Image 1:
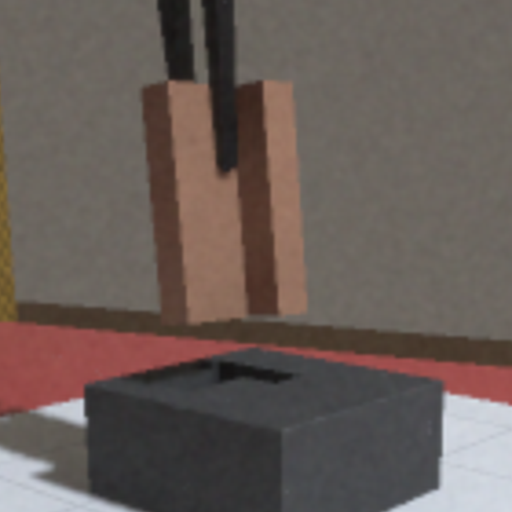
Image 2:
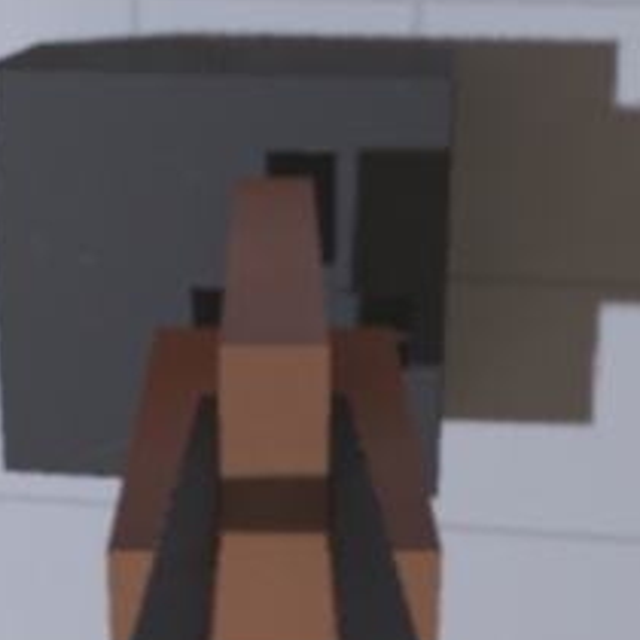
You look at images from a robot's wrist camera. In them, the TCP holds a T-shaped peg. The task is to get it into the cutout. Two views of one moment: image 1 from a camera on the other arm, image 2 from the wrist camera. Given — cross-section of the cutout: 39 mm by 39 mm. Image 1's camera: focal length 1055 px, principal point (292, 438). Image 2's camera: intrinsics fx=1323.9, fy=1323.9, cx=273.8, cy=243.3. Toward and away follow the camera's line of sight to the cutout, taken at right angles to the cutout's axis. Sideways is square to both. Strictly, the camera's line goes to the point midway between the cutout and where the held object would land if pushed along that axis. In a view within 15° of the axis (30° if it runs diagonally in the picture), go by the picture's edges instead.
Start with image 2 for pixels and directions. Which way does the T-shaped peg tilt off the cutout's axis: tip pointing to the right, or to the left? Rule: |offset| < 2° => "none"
Left
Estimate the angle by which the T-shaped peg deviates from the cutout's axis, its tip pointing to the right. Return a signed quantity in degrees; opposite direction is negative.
-8
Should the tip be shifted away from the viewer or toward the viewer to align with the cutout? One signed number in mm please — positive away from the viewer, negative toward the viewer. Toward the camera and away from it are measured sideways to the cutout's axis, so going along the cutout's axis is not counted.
-0.8
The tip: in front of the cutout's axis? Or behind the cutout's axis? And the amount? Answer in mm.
0.8 mm behind
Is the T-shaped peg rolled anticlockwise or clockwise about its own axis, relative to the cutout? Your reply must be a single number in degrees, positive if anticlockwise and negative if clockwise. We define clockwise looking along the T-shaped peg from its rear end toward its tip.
0
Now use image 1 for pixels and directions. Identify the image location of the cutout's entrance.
(217, 377)
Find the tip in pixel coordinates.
(220, 318)
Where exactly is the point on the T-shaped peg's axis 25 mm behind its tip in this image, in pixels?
(214, 237)
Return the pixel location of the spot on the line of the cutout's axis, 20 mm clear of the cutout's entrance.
(215, 314)
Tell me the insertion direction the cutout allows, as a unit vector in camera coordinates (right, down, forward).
[0.00, 0.96, 0.28]
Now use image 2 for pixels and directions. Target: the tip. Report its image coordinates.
(274, 293)
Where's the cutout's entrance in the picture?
(300, 260)
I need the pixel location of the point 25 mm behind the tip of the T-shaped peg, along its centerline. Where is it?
(274, 353)
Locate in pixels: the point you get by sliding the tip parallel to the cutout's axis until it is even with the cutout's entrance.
(288, 260)
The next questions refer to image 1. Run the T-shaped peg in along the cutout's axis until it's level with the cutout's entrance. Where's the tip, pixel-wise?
(222, 378)
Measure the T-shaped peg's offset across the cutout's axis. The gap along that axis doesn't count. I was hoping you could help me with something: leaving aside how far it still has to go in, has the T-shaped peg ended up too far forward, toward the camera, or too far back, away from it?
forward
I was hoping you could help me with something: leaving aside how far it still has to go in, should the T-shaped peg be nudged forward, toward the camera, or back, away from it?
back
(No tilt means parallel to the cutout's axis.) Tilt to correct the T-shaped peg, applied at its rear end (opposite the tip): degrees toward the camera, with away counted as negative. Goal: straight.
7°
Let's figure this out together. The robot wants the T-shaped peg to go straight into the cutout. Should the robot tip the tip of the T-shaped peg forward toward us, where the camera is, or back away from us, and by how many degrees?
Back away from us, 7 degrees.
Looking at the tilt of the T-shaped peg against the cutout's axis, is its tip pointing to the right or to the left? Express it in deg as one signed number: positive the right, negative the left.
3
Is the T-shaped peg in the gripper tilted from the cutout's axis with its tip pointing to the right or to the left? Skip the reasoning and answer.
Right
